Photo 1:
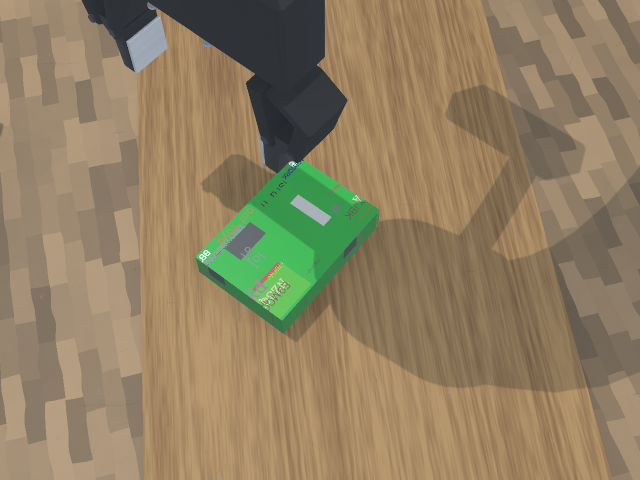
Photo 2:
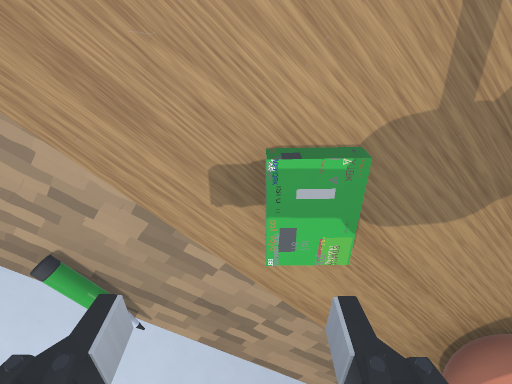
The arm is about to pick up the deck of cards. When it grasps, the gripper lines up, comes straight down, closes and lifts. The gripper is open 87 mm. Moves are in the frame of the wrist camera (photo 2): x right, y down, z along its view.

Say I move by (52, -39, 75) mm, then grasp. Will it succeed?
Yes.
